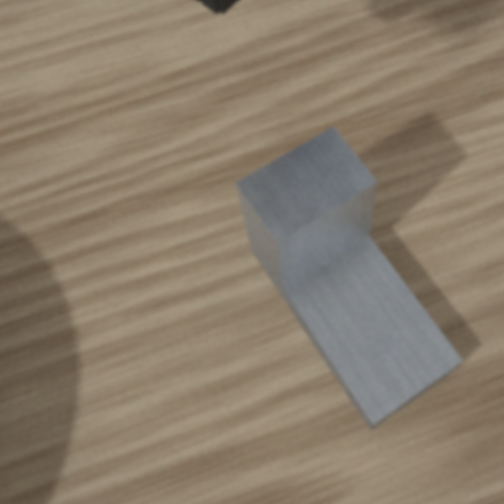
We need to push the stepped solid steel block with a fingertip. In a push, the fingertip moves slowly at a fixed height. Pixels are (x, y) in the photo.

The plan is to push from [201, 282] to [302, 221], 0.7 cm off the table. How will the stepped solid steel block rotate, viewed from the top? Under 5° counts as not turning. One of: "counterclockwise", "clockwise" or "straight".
clockwise
